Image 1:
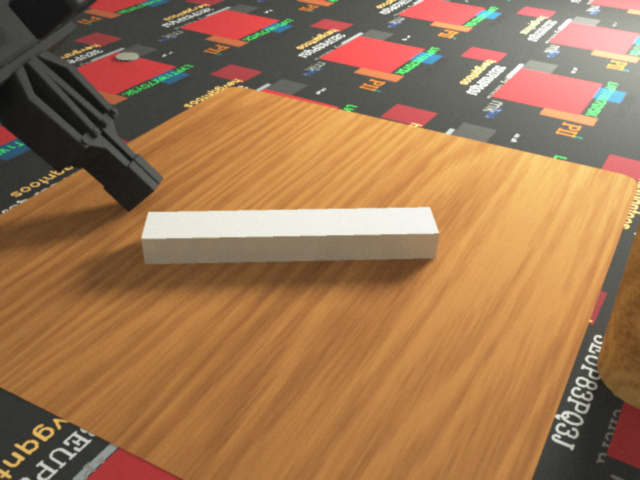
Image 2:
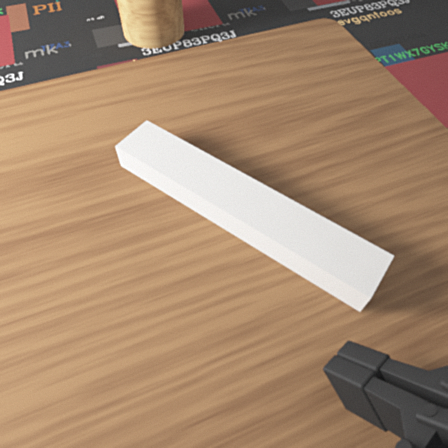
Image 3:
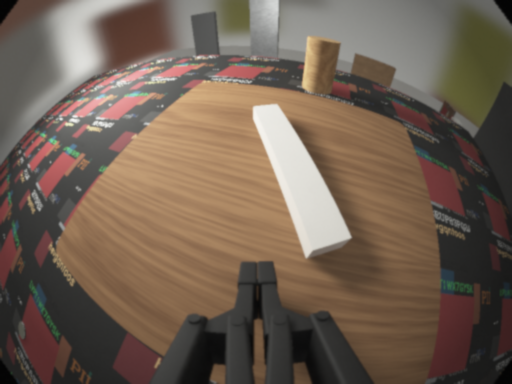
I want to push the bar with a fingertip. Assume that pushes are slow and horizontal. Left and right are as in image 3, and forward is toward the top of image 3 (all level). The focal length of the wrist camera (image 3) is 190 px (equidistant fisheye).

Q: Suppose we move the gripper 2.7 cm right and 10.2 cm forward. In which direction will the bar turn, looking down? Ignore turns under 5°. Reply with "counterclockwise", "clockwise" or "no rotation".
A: counterclockwise
